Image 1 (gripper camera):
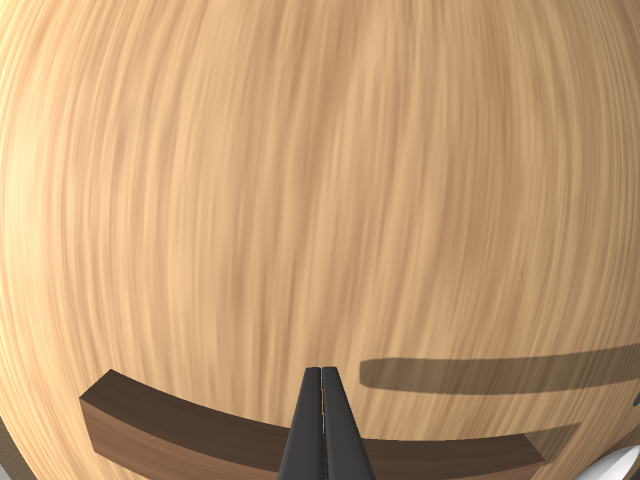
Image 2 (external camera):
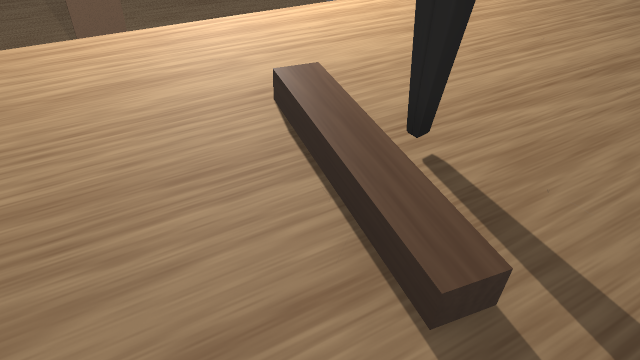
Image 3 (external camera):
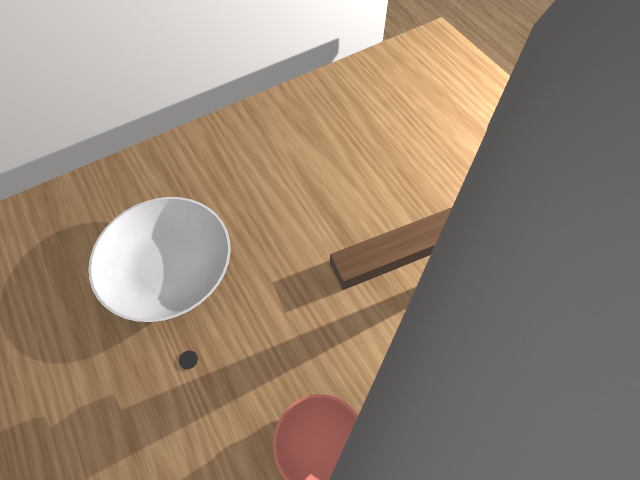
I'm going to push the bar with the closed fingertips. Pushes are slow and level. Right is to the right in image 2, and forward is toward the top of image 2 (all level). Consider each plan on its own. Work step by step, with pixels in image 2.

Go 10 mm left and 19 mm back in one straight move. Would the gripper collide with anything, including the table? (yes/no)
Path of the gripper's tip: (417, 133) to (407, 147)
Height above the table: 10 mm to 10 mm
Nothing is in the way.
Answer: no

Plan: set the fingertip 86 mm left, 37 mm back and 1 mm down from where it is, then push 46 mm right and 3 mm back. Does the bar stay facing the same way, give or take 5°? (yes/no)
Center of mass: (358, 159)
Path: (293, 160) to (366, 165)
The line of the push goes through the center of mass.
That leaves almost no lever to turn it.
Answer: yes

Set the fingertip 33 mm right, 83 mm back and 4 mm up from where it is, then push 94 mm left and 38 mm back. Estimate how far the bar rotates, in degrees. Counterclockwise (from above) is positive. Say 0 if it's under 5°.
Center of mass: (358, 159)
Path: (502, 208) to (338, 254)
Looking along the push, its line passes 69 mm left of the center of mass.
Pushing on the left turns it clockwise.
Answer: -30

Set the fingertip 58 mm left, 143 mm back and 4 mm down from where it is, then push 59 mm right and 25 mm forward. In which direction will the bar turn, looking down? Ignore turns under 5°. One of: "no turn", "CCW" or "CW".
Center of mass: (358, 159)
Path: (343, 302) to (456, 265)
Looking along the push, its line passes 90 mm right of the center of mass.
Pushing on the right turns it counterclockwise.
Answer: CCW

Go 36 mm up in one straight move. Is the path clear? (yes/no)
Path of the gripper's tip: (417, 133) to (426, 87)
Height above the table: 10 mm to 45 mm
Nothing is in the way.
Answer: yes
